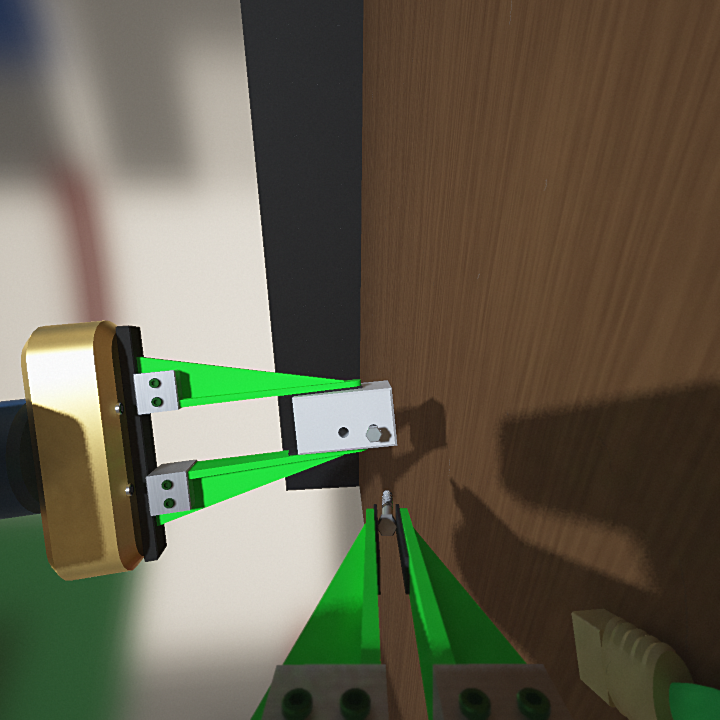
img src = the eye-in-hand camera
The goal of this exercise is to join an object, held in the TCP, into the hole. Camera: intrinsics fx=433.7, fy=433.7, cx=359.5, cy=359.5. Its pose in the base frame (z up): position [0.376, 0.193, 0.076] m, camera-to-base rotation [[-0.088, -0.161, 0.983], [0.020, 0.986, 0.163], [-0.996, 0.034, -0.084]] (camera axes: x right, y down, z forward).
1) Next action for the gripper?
Tilt the object's back end 3.2° to the right, pivoting on its tip. Shift the object 18.4 mm to the left and 20.4 mm toward the top of the picture. Then slide it straight in.

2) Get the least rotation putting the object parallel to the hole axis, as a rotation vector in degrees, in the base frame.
[0, -3, 0]

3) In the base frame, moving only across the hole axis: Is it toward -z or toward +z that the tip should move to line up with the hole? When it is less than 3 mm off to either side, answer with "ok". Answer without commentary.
+z

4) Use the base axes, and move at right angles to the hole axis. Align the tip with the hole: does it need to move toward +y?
no

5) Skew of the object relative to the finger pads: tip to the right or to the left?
right

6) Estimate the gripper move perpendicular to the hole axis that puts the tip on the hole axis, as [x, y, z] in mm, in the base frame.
[4.3, -20.6, 17.7]

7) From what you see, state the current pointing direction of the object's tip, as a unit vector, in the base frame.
[0.98, 0.12, -0.16]
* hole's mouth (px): (343, 432)
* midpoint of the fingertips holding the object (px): (386, 517)
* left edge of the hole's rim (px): (338, 432)
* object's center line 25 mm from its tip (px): (387, 521)
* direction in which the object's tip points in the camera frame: [0.07, -0.05, 1.00]
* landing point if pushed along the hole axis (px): (385, 478)
